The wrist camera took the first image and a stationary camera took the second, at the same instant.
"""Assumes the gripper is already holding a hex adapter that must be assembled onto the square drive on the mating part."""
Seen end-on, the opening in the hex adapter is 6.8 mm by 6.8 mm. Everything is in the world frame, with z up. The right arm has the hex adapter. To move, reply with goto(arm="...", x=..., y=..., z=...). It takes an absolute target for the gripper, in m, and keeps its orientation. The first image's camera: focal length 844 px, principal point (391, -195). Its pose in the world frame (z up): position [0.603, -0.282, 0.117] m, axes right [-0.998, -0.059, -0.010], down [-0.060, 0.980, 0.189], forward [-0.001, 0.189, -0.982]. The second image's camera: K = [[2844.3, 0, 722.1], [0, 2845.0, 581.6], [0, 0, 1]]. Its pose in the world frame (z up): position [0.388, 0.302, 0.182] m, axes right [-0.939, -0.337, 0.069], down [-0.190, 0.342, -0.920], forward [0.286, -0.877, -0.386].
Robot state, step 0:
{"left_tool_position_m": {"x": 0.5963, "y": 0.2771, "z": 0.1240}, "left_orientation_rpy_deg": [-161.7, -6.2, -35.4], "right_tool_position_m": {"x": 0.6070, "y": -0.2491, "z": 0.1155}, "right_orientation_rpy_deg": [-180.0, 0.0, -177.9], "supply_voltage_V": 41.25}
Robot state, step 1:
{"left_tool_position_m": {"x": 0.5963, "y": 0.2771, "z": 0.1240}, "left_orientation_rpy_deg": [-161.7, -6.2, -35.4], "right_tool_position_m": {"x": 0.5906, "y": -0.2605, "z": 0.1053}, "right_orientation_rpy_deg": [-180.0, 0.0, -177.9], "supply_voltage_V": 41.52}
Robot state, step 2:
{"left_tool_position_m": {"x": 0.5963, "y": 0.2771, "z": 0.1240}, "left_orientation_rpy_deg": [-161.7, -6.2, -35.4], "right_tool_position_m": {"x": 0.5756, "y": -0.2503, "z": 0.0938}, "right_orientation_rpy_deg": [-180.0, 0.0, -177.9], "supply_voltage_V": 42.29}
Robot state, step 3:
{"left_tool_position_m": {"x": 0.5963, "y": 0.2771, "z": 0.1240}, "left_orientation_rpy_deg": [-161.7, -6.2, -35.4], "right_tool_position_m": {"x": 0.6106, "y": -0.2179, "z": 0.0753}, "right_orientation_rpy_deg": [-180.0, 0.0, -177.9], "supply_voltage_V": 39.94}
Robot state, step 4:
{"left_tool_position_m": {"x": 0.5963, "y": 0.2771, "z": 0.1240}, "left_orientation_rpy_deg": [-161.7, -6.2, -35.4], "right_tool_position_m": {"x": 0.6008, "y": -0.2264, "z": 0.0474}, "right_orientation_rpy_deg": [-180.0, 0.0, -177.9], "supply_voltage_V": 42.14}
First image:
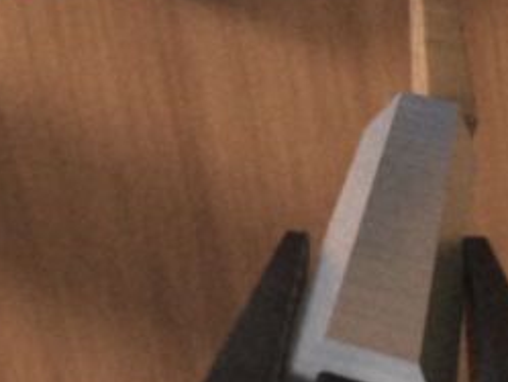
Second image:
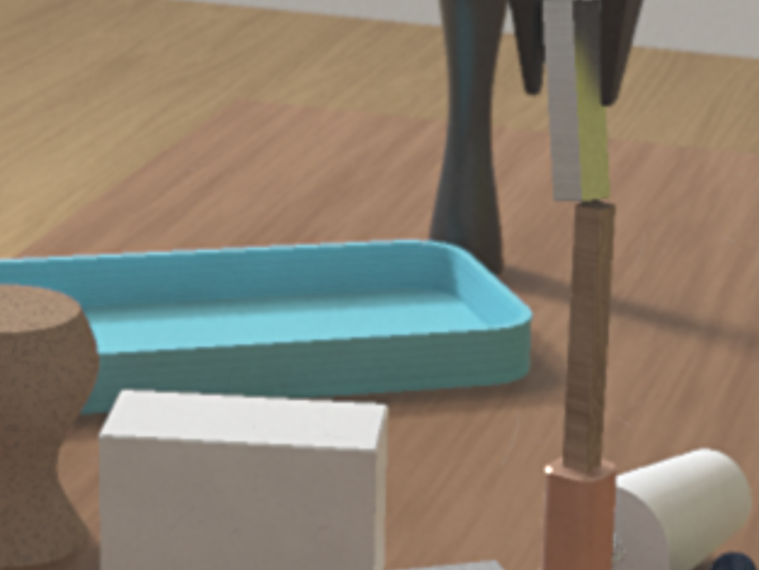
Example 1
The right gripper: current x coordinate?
0.6008 m

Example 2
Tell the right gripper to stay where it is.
goto(arm="right", x=0.6008, y=-0.2264, z=0.0474)

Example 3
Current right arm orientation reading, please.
[-180.0, 0.0, -177.9]

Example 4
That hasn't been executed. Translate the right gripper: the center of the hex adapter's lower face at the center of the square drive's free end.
goto(arm="right", x=0.5978, y=-0.2268, z=0.0463)
